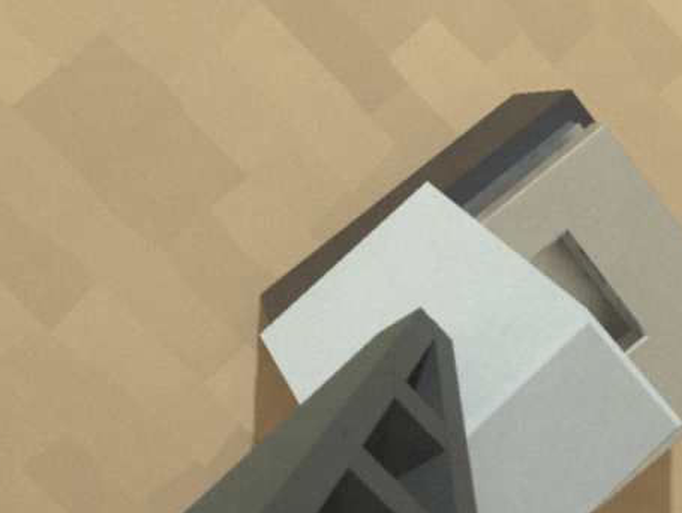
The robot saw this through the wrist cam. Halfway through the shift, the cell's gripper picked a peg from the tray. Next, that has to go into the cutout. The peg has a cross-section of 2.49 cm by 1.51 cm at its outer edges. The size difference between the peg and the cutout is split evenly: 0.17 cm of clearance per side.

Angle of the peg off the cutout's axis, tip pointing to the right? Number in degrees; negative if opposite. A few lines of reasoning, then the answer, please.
Tip at (384, 301)
30 mm back along its center line: (473, 403)
If it were straight, that would be at (424, 341)
The difference has a component of 50.5 px to the right
At about 10.6 px/mm, that's 50.5 / 10.6 = 4.8 mm
Its back end leans asin(4.8 / 30) = 9° that way, so its tip points to the left
Answer: -9
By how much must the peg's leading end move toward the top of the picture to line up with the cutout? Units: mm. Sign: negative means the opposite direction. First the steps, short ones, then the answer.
Tip at (384, 301), cutout at (527, 349)
Gap along the axis ≈ 32.0 mm
Pushed straight in, it lands at (355, 271)
Its miss has a component of 82.8 px toward the top of the picture
Scale that way ≈ 7.31 px/mm
Offset = 82.8 / 7.31 = 11.3 mm
Answer: -11.3
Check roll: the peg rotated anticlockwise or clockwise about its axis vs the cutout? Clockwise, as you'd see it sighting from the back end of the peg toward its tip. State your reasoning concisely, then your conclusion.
Across its tip, its midline runs from (306, 373) to (461, 230)
Matched to the cutout, that would run from (301, 367) to (465, 235)
So it's rolled about 4° anticlockwise
Answer: anticlockwise
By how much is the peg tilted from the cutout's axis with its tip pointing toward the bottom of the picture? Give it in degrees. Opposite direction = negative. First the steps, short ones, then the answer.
Tip at (384, 301)
30 mm back along its center line: (473, 403)
If it were straight, that would be at (424, 341)
The difference has a component of 65.2 px toward the bottom of the picture
At about 10.73 px/mm, that's 65.2 / 10.73 = 6.1 mm
Its back end leans asin(6.1 / 30) = 12° that way, so its tip points toward the top of the picture
Answer: -12
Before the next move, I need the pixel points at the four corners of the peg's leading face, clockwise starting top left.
(266, 332), (424, 187), (496, 271), (345, 412)
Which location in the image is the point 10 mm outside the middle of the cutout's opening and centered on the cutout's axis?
(544, 361)
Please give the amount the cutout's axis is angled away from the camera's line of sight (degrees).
16
